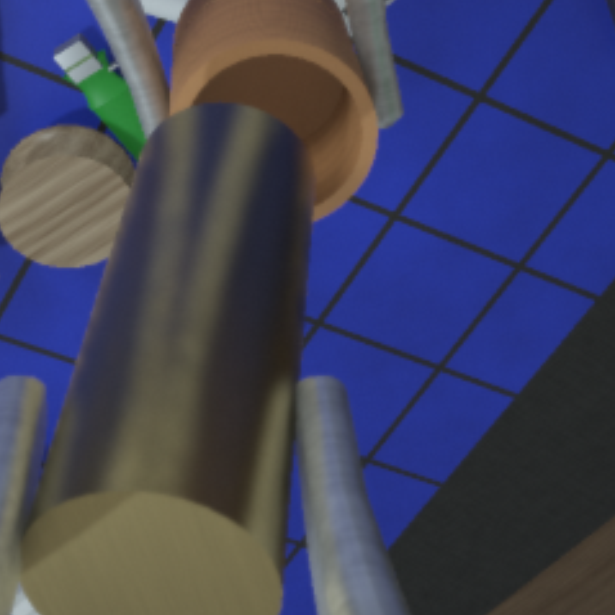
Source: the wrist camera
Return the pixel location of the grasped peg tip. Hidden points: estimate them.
x=226, y=178

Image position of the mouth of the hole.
x=273, y=138

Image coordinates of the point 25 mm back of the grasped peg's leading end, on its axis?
x=202, y=301

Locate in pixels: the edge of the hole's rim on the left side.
x=184, y=146

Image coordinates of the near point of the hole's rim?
x=266, y=54

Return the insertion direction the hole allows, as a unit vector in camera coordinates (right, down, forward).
[-0.02, -0.37, 0.93]

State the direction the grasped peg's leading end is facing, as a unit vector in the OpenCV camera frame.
[0.11, -0.49, 0.86]

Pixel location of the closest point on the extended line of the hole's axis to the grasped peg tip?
x=279, y=180

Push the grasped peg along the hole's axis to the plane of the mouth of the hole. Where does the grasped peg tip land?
x=224, y=136

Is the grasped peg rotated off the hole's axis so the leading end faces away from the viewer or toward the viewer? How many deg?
8° toward

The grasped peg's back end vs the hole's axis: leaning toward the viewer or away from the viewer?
Away

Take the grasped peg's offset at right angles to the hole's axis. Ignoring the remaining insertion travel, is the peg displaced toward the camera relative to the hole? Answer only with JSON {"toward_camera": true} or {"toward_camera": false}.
{"toward_camera": true}

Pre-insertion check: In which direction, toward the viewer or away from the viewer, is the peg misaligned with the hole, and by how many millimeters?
Toward the viewer, 1 mm

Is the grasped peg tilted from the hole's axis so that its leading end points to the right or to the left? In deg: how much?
8° right

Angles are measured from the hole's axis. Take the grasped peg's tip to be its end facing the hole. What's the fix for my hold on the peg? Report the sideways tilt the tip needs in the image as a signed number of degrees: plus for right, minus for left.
-8°
